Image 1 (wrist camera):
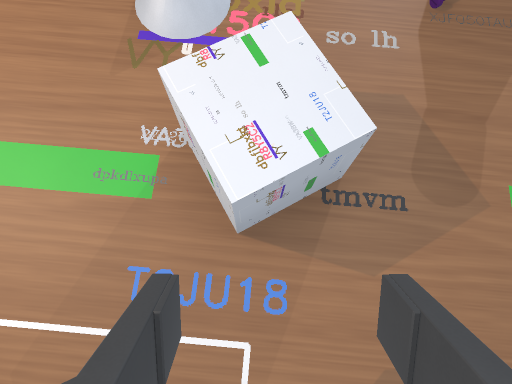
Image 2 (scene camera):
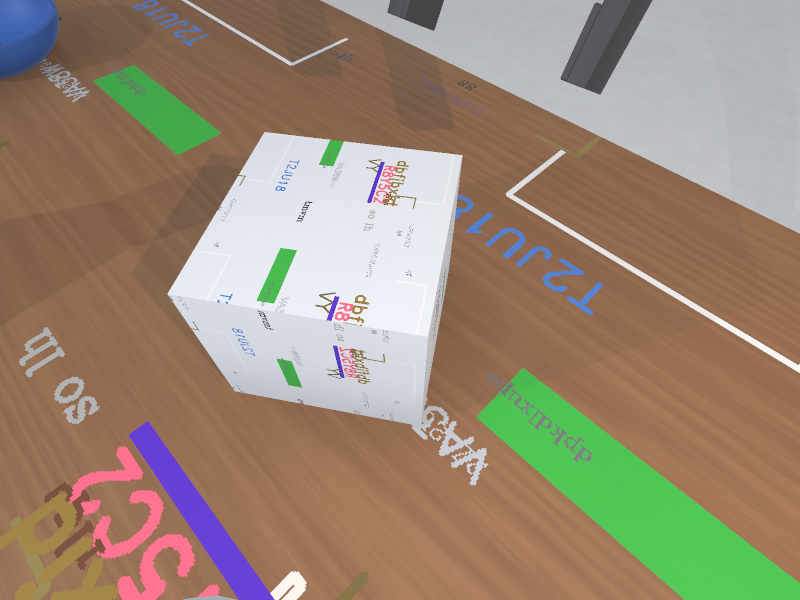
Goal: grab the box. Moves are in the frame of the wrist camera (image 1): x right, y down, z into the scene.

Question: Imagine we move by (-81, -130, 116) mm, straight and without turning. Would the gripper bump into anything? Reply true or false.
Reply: true

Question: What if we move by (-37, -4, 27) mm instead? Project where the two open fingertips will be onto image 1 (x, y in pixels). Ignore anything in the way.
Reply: (107, 276) and (270, 276)

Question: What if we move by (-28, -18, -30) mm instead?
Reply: (47, 274) and (312, 274)

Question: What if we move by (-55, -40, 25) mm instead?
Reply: (61, 189) and (226, 190)

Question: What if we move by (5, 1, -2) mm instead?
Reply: (193, 310) and (395, 310)

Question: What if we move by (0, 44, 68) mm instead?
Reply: (208, 345) and (334, 345)

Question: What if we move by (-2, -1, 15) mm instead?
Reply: (182, 291) and (358, 291)

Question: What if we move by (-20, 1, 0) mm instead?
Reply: (123, 307) and (322, 307)
